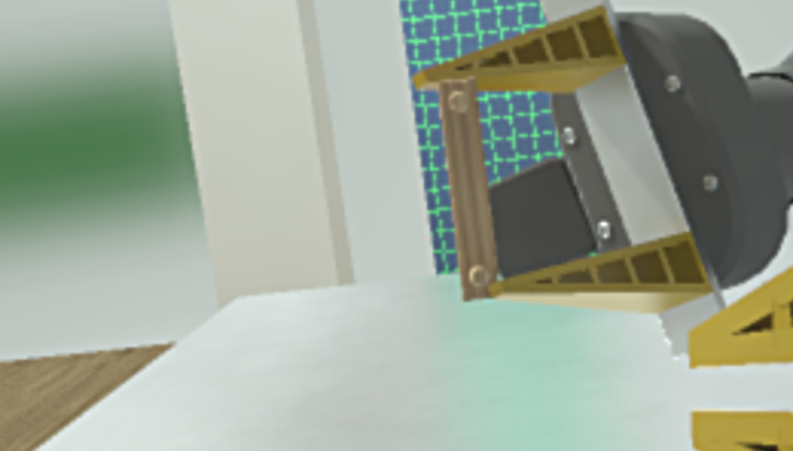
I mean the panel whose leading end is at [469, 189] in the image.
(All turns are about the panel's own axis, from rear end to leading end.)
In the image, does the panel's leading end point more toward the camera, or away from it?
Toward
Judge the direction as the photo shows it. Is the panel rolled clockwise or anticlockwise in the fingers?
Clockwise
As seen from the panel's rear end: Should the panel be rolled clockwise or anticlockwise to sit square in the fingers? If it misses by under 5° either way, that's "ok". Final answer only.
Clockwise
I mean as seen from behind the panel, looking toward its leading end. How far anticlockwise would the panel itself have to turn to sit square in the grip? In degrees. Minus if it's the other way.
-13
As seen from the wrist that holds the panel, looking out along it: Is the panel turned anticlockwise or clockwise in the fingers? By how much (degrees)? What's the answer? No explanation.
Anticlockwise, 13°
